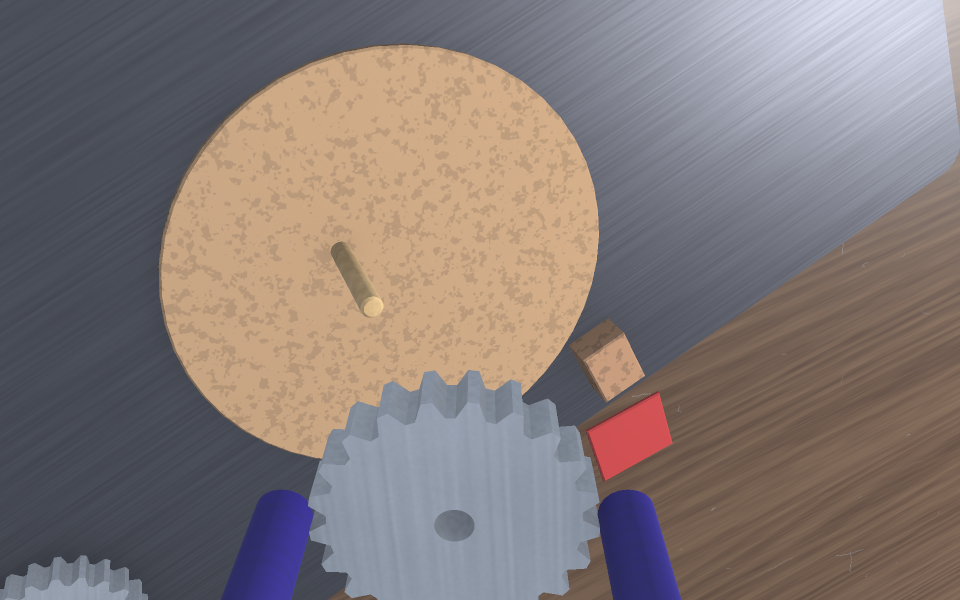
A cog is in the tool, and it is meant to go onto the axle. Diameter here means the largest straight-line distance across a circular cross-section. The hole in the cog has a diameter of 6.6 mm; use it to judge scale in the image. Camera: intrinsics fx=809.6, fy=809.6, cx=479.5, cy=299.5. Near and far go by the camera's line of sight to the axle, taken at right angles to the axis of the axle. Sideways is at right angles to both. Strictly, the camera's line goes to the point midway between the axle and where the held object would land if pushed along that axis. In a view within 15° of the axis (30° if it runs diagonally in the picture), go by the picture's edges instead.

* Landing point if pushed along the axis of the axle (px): [362, 311]
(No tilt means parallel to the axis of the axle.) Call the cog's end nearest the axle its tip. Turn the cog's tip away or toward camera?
toward
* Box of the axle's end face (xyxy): [363, 300, 381, 316]
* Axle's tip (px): [372, 308]
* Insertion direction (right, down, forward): [-0.35, -0.43, 0.83]
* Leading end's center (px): [455, 488]
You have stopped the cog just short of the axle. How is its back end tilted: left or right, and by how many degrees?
Left, 19°
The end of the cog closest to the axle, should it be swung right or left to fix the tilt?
It should be swung left.
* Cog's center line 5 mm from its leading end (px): [455, 507]
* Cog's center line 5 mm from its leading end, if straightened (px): [465, 506]
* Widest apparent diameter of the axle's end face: 18 px
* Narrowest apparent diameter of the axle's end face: 15 px
